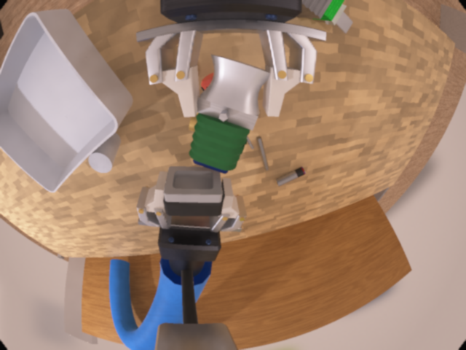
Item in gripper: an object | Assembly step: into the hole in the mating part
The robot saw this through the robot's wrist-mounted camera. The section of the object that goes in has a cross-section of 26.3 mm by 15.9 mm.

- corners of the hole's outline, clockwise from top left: (175, 170), (213, 171), (214, 189), (171, 188)

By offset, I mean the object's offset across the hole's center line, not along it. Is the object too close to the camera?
No.

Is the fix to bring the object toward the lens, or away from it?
Toward the lens, 8 mm.

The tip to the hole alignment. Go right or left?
left

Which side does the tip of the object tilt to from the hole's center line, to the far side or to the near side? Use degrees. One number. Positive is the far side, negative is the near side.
-0.1
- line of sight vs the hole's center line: 47.2°
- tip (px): (212, 162)
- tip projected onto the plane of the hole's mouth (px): (211, 172)
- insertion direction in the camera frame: [-0.14, 0.75, 0.65]

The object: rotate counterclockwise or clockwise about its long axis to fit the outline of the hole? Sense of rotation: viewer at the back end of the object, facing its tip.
counterclockwise

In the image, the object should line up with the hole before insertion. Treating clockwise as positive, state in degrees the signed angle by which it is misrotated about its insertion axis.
+16.7°
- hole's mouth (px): (193, 179)
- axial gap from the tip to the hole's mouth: 10 mm
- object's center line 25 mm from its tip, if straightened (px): (214, 132)
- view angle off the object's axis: 53.9°

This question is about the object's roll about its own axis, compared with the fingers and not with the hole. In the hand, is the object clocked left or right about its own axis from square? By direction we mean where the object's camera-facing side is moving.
left
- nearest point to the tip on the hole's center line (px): (193, 169)
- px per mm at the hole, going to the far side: 0.9
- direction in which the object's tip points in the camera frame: [-0.29, 0.74, 0.61]

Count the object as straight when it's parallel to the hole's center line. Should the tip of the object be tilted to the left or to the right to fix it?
The tip should be tilted to the right.
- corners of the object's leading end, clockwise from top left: (199, 152), (229, 162), (226, 174), (192, 163)
